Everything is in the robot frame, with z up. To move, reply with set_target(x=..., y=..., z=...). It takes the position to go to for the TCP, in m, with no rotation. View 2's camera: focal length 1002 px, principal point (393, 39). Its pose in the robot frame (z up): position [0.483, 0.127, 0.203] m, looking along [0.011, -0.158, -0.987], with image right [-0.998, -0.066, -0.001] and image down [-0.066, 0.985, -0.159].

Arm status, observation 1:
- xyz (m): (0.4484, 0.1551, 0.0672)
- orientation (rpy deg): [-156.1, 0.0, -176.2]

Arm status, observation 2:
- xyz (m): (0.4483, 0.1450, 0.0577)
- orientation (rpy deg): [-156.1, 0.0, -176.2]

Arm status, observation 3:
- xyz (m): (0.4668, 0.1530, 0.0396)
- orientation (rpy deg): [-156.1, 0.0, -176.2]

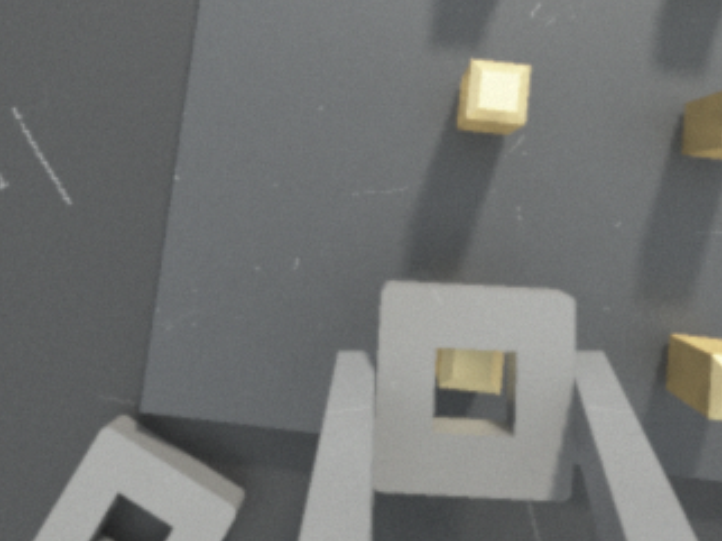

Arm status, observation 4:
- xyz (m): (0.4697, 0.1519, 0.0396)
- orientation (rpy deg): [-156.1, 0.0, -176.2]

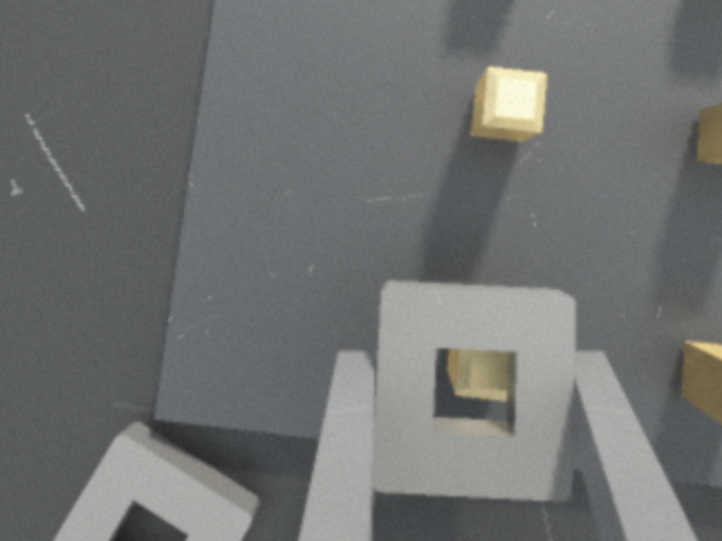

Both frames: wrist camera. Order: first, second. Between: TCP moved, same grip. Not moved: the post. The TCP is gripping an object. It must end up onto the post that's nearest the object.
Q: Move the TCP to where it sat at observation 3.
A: set_target(x=0.4668, y=0.1530, z=0.0396)
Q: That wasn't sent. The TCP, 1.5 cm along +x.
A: set_target(x=0.4847, y=0.1519, z=0.0396)
